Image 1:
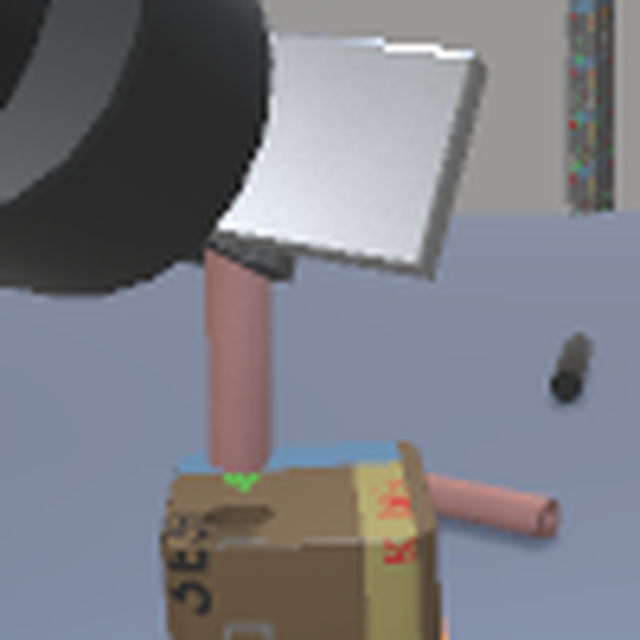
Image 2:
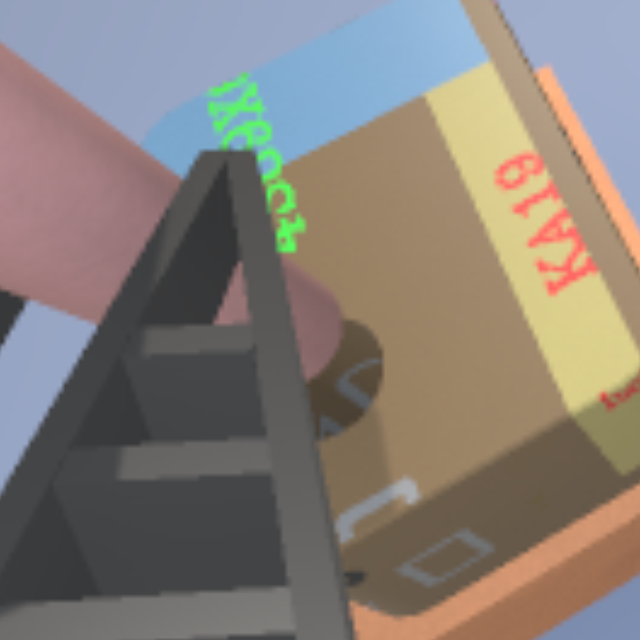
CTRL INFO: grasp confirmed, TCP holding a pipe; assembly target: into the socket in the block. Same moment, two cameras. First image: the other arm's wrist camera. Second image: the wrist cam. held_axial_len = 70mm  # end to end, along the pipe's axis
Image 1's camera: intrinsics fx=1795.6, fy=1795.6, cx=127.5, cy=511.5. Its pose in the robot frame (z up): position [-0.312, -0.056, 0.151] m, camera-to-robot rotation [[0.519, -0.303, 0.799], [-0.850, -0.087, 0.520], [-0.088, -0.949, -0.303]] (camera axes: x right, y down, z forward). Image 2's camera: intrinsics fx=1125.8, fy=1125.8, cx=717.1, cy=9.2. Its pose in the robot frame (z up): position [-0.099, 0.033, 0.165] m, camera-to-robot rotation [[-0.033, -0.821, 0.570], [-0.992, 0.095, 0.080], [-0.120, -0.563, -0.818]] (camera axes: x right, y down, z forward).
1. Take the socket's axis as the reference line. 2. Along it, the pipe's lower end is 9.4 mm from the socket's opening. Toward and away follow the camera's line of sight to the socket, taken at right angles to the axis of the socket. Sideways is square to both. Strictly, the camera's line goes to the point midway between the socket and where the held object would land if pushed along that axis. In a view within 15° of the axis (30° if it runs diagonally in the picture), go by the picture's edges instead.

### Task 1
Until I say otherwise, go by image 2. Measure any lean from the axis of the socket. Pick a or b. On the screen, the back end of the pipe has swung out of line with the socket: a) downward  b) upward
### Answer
a
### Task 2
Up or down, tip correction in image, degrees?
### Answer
Down 3°
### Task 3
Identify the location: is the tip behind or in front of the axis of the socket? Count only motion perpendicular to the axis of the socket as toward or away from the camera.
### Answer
behind
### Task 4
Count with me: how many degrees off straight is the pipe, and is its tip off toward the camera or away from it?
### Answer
13 degrees, away from the camera.
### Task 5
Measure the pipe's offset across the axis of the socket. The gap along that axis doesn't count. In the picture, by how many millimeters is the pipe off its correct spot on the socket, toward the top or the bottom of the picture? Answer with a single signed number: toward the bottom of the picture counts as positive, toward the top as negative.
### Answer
-1 mm
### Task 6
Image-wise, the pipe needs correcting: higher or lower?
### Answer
Lower
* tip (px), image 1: (239, 458)
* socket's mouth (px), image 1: (238, 515)
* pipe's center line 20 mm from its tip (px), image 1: (238, 349)
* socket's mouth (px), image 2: (324, 377)
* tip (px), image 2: (286, 330)
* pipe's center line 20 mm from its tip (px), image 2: (208, 287)
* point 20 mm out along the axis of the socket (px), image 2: (227, 307)
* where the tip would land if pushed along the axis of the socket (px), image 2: (327, 362)
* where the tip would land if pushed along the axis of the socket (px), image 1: (243, 512)
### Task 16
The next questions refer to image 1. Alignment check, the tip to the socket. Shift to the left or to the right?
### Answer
left
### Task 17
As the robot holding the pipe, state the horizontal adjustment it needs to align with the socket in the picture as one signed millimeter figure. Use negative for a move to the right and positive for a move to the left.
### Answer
+1 mm
